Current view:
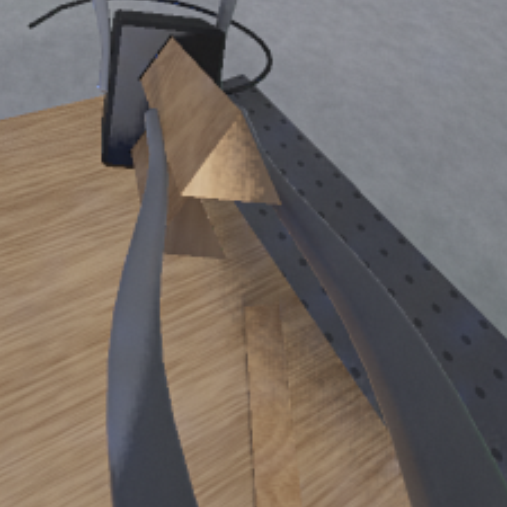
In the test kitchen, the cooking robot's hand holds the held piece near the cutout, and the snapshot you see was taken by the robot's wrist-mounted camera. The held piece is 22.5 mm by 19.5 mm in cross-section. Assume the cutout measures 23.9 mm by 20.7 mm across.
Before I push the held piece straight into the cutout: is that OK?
Yes. It's lined up and straight, so push it straight in.
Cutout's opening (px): [167, 66]
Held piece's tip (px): [168, 67]
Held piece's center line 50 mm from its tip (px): [188, 99]
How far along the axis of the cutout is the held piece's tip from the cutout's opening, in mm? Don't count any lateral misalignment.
Hard to tell from nearly end-on: roughly 0 to 20 mm. A side view would help.
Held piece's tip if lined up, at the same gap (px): [167, 67]
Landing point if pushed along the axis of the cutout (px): [168, 66]
